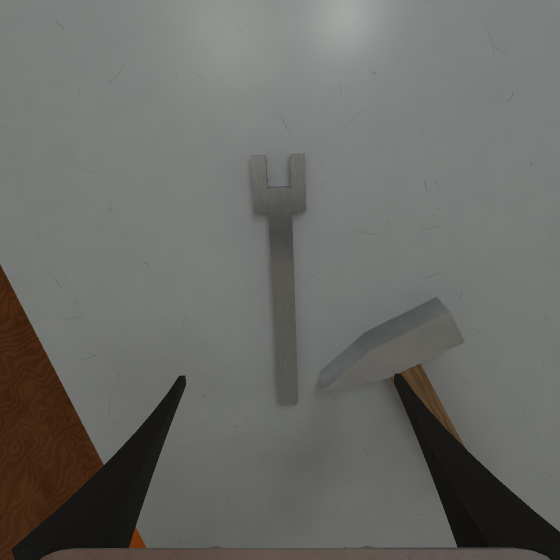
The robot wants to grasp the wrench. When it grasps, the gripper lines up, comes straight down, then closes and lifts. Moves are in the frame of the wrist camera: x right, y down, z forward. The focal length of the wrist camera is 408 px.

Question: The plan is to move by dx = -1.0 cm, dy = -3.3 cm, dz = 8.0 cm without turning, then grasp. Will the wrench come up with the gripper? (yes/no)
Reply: no
